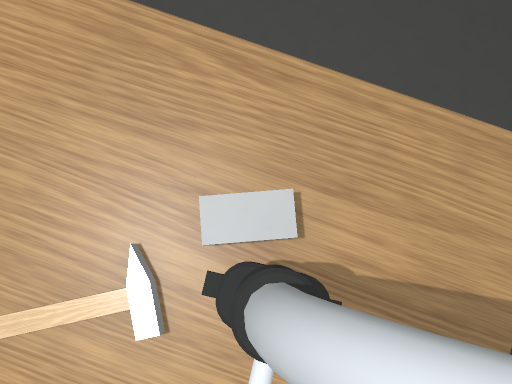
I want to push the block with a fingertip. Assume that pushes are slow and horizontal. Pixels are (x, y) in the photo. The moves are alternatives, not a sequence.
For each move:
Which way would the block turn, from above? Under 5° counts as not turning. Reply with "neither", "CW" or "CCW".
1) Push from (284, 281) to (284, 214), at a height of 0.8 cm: CCW
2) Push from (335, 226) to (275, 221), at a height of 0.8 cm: neither
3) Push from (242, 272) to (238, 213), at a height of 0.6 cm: CW
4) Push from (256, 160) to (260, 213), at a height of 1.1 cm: CW
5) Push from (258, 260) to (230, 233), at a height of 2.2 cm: CW
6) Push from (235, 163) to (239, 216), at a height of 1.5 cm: CCW
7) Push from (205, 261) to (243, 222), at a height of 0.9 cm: CW
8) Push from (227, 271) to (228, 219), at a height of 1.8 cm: CW
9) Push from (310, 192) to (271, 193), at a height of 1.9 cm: CCW
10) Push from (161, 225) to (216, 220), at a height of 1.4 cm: neither
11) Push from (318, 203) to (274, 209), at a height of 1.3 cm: neither
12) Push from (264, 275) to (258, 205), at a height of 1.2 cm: CCW
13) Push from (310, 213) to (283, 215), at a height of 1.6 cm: neither
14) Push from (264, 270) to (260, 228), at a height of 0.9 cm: CCW
